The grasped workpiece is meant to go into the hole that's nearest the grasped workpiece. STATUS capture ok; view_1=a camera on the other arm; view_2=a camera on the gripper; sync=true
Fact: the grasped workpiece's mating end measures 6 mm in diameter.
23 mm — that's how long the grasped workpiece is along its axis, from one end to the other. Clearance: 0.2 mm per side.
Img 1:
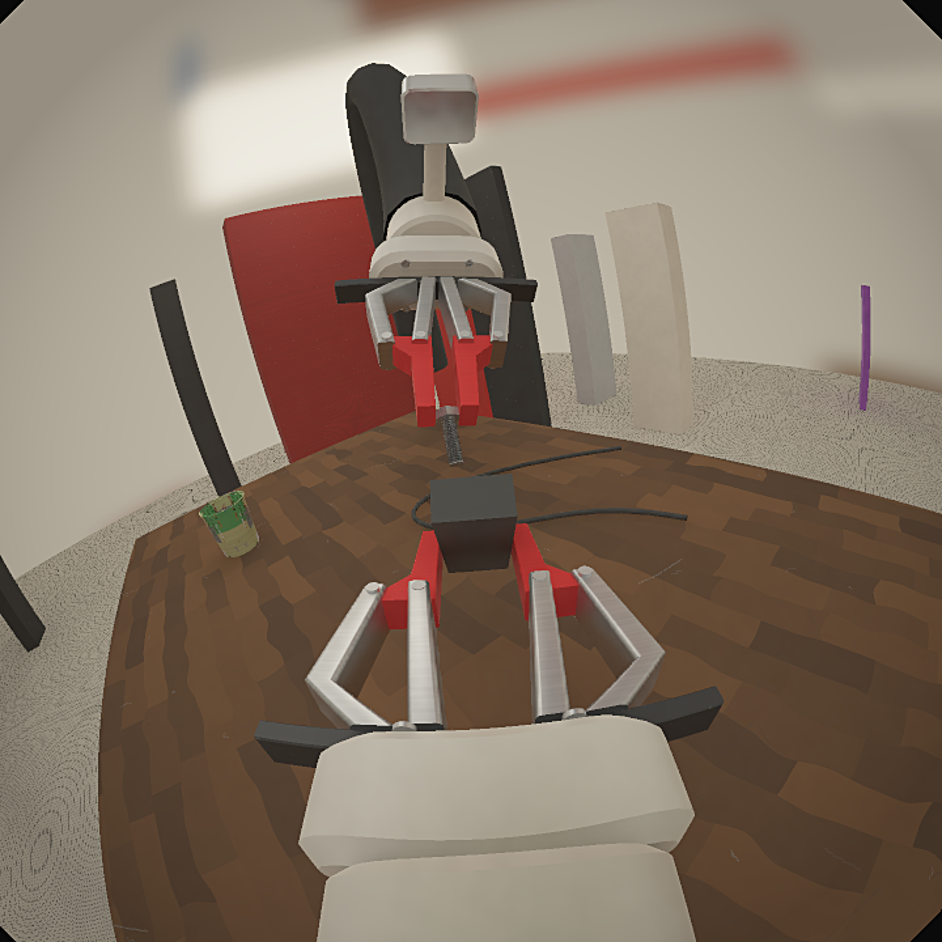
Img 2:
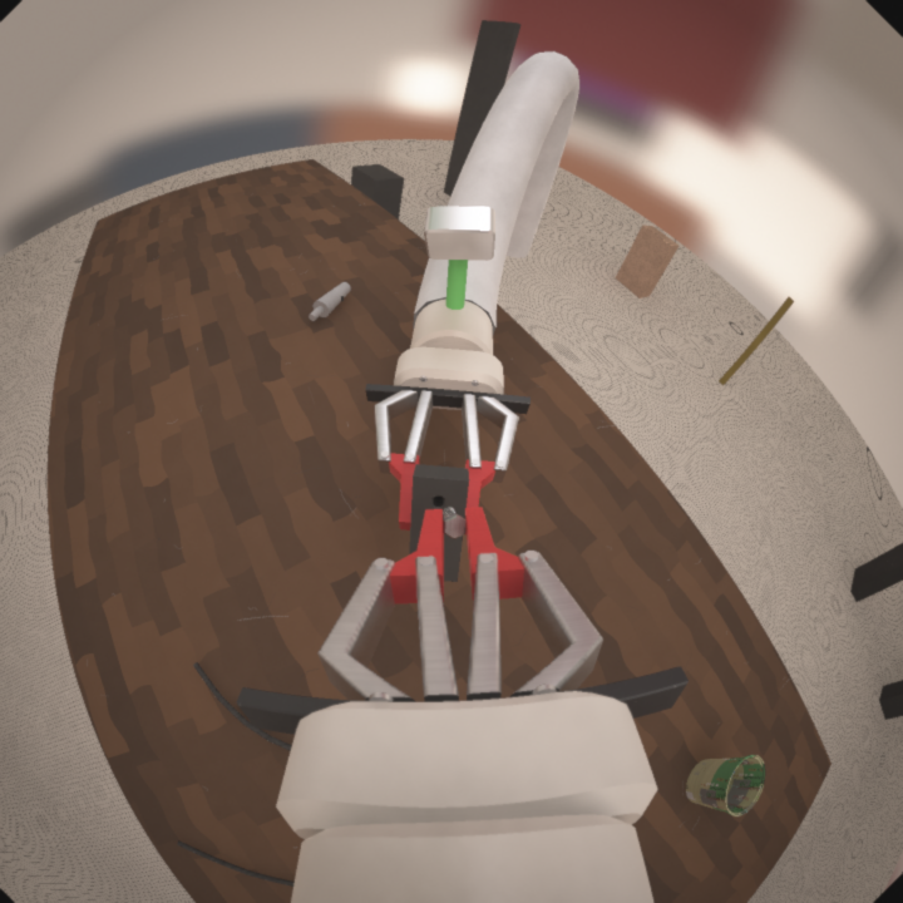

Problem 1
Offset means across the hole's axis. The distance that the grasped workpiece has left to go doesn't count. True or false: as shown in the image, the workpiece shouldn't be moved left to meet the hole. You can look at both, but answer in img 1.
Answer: True
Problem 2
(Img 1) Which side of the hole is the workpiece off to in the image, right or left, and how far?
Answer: Left, 6 mm
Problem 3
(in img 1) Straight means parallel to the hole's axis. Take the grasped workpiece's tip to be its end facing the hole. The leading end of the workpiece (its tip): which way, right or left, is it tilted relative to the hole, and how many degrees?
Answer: Right, 7°
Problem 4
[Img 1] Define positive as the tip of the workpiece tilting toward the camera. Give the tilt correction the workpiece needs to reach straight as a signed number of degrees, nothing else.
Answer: 13
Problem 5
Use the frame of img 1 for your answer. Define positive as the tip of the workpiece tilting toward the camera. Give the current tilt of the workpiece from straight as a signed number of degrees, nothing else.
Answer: -13
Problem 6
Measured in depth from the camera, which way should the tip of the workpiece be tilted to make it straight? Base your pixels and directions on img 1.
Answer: Toward the camera
